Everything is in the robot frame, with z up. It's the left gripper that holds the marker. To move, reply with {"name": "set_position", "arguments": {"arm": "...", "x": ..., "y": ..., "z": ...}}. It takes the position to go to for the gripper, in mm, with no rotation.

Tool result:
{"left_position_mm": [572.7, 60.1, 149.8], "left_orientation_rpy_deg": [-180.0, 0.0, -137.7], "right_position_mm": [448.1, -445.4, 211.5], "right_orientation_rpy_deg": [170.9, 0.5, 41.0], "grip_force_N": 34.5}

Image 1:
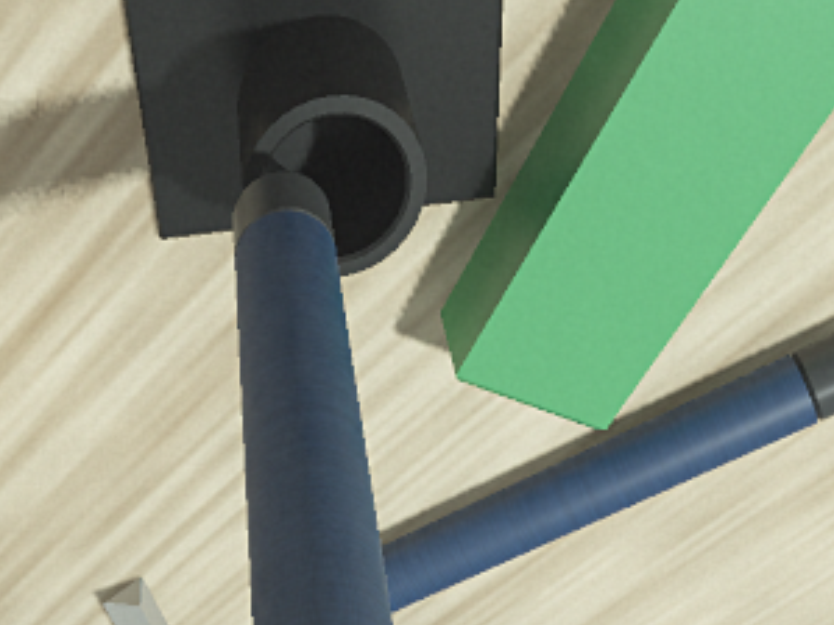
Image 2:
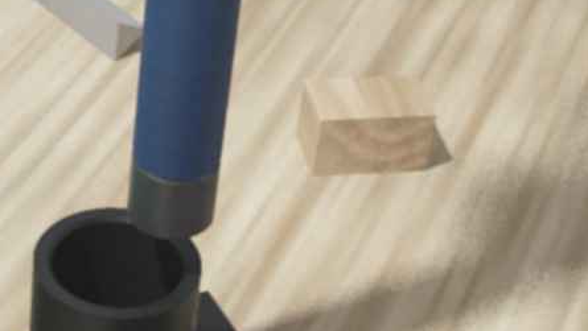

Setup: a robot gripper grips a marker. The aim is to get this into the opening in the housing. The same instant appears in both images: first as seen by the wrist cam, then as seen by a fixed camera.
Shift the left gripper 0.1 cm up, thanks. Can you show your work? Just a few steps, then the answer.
Now at [572.7, 60.1, 149.8]
Move by [0.0, 0.0, 1.0]
x: 572.7 + 0.0 = 572.7
y: 60.1 + 0.0 = 60.1
z: 149.8 + 1.0 = 150.8
Answer: {"name": "set_position", "arguments": {"arm": "left", "x": 572.7, "y": 60.1, "z": 150.8}}
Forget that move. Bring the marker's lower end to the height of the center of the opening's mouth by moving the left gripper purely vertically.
{"name": "set_position", "arguments": {"arm": "left", "x": 572.7, "y": 60.1, "z": 142.2}}
